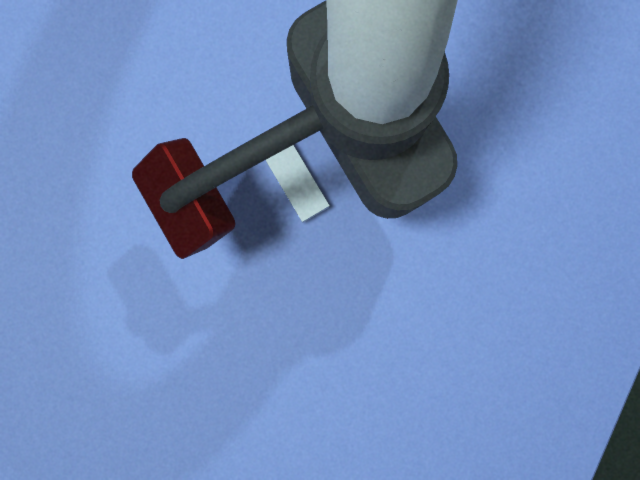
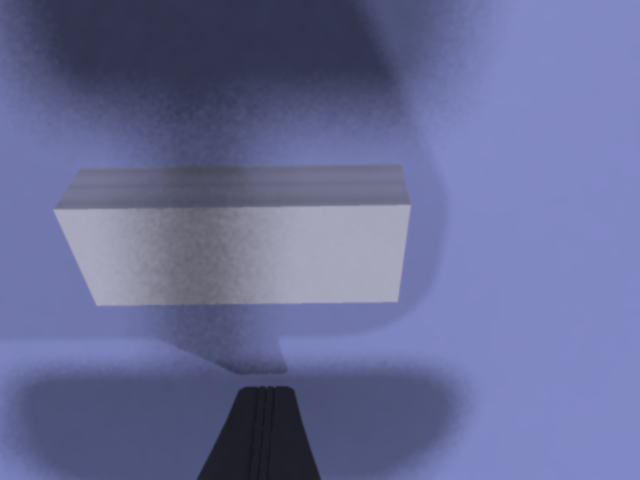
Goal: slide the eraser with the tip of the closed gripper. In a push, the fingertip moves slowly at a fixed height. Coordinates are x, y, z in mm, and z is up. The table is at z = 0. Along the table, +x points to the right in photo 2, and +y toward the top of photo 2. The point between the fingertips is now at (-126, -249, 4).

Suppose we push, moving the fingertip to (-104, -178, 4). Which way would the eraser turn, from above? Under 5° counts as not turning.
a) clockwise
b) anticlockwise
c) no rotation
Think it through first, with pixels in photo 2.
The push goes from (267, 389) to (360, 161).
In photo 2, it goes mostly up.
The center of mass is at (244, 236). Projected to the push's height, it's at (245, 229).
The push's line passes right of the center of mass.
Pushing up, right of the center of mass, turns it counterclockwise.
Answer: b
